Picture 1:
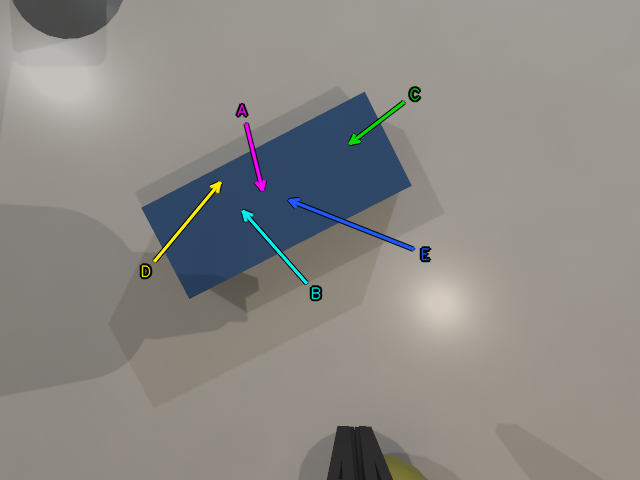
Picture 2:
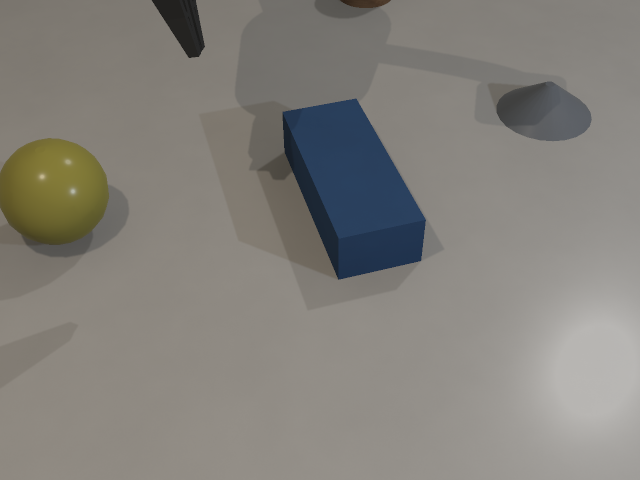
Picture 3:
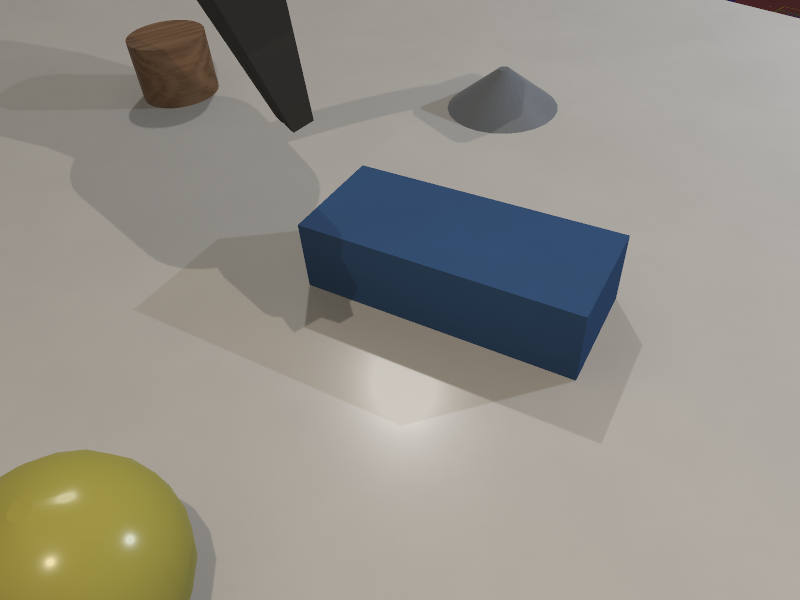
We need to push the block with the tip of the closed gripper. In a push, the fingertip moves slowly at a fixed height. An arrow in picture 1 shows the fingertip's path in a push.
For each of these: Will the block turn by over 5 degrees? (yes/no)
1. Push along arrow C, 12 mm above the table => no
